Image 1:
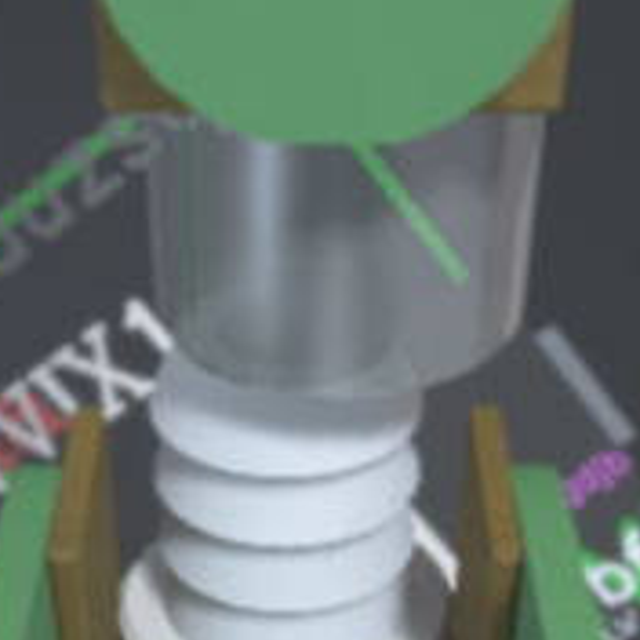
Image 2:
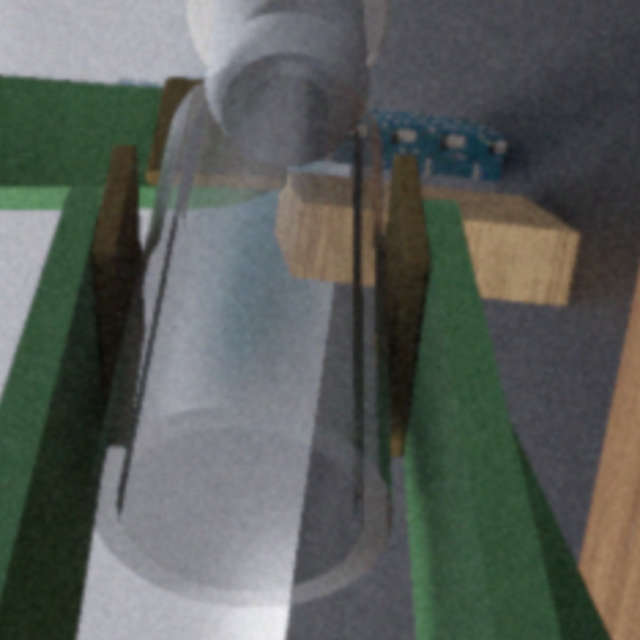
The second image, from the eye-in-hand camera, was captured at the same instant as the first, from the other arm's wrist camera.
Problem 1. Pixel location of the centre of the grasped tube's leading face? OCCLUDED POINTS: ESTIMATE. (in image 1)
(338, 298)
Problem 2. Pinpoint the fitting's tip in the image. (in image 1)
(286, 331)
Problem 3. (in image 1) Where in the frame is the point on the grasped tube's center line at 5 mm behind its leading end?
(340, 216)
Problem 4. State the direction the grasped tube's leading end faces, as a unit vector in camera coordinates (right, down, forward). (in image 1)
[0.00, 0.75, 0.66]
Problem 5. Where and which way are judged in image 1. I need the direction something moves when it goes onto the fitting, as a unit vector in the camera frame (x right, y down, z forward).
[0.00, 0.77, 0.63]
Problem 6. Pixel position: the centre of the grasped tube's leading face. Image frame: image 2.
(275, 153)
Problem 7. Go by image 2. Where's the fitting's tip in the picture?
(287, 111)
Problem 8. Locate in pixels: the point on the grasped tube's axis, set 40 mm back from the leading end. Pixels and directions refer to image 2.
(244, 469)
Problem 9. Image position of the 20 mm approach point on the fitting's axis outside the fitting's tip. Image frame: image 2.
(285, 239)
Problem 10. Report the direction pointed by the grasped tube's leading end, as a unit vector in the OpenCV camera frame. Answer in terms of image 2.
[0.06, -0.63, 0.77]
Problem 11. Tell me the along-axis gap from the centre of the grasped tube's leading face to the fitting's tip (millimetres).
3 mm
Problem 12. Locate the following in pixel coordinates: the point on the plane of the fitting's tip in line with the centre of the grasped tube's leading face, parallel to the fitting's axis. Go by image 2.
(275, 138)
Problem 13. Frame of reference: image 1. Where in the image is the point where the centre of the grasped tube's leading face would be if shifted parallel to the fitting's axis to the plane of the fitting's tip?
(338, 340)
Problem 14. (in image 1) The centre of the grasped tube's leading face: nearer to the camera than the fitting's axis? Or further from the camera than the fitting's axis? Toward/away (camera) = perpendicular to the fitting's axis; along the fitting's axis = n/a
nearer
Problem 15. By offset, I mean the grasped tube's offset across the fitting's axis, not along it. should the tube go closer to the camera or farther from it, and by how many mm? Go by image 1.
farther from the camera, 1 mm
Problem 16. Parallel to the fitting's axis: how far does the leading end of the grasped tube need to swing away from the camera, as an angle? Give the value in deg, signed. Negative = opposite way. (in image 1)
-2
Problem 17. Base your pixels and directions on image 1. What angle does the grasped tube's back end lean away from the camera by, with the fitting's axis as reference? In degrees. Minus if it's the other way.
-2
